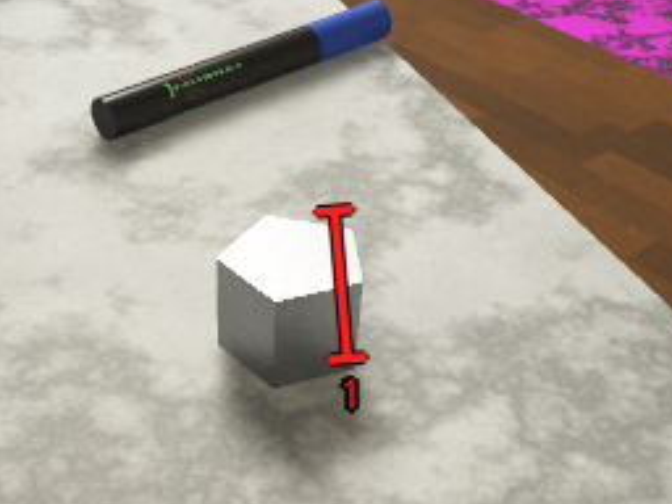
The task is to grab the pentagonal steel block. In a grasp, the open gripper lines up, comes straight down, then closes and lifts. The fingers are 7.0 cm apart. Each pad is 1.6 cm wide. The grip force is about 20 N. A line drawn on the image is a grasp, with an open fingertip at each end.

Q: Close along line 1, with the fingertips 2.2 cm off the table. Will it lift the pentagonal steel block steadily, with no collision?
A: Yes.
